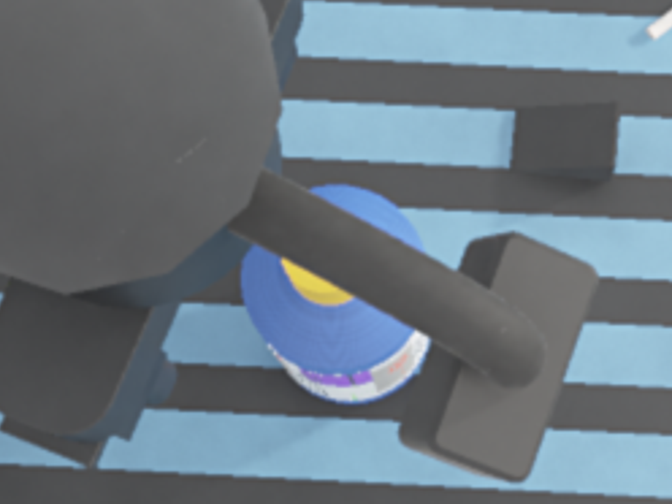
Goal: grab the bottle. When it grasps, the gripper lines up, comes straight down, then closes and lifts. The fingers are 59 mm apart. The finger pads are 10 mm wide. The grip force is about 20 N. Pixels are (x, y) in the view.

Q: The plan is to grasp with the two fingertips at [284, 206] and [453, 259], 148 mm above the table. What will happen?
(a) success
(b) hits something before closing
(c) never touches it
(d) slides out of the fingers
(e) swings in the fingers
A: d
